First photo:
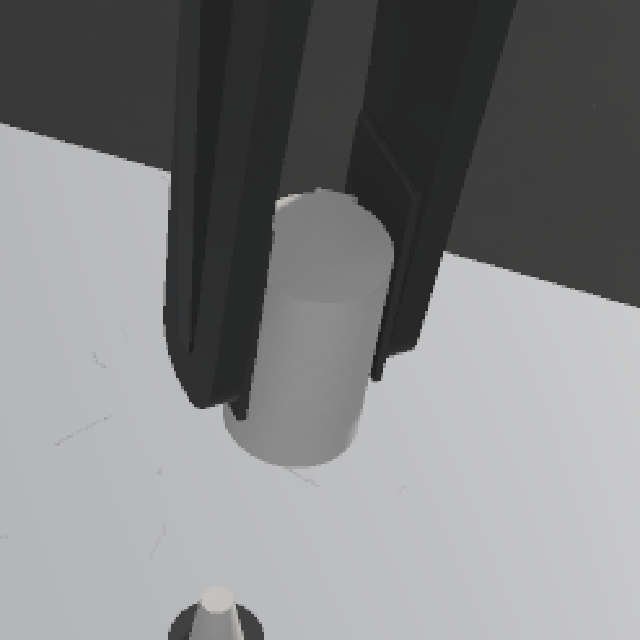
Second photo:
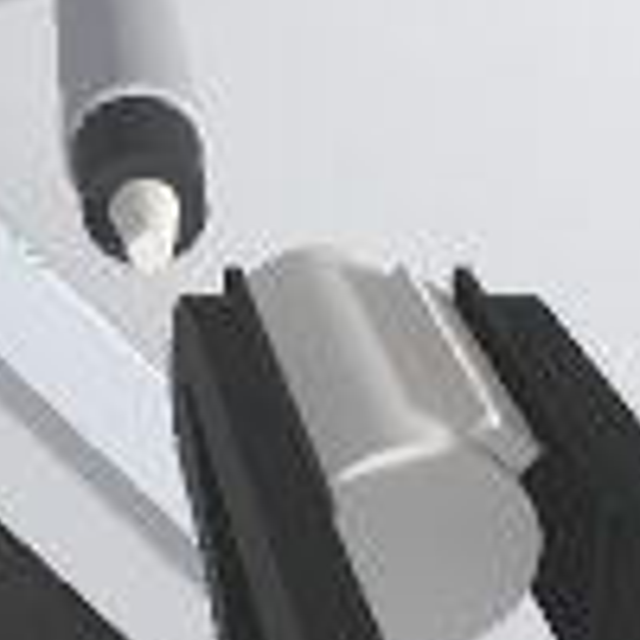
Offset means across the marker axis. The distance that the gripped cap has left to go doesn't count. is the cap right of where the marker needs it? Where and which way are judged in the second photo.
yes

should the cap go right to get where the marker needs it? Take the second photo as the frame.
no

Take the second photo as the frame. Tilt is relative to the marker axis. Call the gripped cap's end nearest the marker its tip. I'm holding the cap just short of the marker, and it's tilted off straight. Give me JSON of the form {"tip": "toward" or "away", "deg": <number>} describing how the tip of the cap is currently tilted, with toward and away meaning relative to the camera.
{"tip": "toward", "deg": 2}

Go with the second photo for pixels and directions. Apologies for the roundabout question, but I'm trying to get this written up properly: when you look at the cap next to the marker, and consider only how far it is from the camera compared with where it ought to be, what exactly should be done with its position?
Move it farther from the camera

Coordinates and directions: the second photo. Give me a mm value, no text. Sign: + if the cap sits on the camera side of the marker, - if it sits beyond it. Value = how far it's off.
2.4

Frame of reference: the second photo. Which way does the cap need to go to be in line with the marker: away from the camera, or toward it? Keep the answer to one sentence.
It needs to go away from the camera.

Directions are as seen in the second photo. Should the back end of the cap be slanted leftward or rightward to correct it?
It should be slanted leftward.

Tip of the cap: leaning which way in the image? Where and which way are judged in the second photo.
Left
